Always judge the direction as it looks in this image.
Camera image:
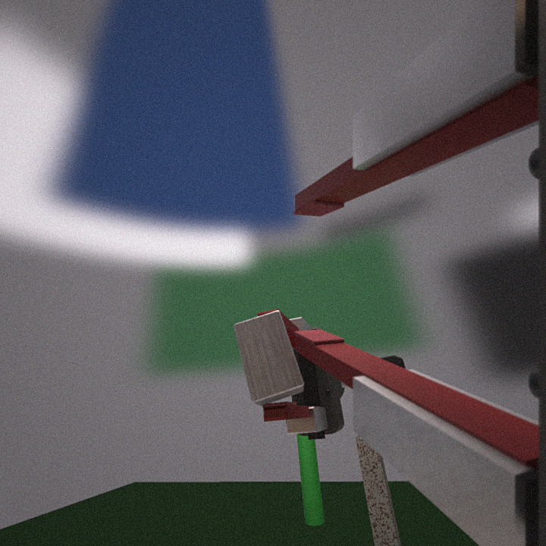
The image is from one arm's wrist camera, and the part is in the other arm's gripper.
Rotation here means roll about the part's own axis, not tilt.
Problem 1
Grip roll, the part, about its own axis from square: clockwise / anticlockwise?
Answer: anticlockwise
